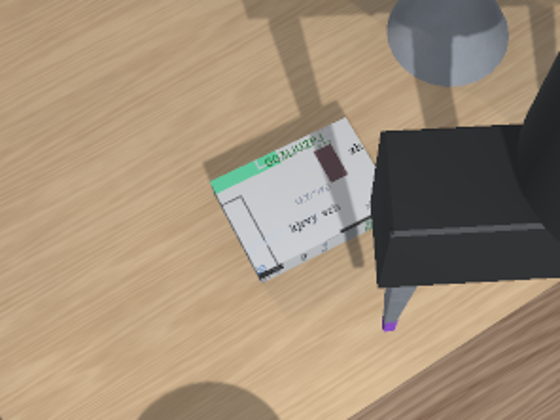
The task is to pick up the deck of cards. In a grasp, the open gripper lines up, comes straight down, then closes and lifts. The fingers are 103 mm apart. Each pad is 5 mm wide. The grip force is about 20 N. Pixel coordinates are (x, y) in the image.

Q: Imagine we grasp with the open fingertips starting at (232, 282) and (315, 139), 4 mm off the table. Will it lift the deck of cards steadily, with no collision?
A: No.
